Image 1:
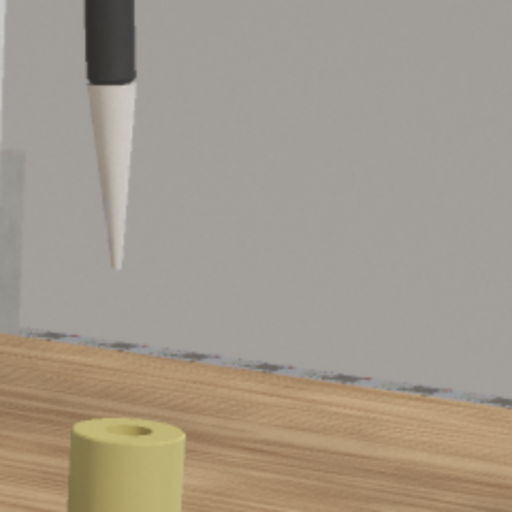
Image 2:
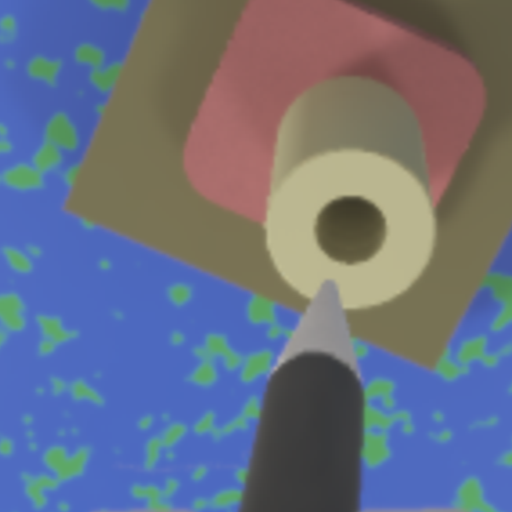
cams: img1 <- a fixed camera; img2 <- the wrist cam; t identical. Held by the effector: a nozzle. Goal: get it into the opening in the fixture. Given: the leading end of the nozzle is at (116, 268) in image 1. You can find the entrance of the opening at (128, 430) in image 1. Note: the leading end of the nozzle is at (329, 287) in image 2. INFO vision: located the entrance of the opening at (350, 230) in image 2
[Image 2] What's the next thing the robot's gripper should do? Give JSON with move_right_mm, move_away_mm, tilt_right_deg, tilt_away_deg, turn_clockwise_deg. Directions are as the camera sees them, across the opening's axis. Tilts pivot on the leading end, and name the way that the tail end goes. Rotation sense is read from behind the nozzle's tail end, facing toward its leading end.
{"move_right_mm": 2.6, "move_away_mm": 4.9, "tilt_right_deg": 2, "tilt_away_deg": 5, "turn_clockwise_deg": 0}
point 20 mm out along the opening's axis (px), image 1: (133, 329)
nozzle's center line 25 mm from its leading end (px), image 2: (319, 362)
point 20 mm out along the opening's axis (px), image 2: (351, 287)
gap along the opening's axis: 32 mm
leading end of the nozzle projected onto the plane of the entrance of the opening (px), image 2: (331, 194)
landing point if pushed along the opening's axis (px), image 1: (108, 433)
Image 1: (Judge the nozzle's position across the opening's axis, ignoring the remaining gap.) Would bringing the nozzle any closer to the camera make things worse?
Yes
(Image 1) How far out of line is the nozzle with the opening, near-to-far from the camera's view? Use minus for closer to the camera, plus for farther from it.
-4 mm
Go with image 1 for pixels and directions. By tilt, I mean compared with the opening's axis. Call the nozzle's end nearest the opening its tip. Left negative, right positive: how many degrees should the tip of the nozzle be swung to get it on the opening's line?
-4°
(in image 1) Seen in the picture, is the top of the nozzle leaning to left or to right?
left
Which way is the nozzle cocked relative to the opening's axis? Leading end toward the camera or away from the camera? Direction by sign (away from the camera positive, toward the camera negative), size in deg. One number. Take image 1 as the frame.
3
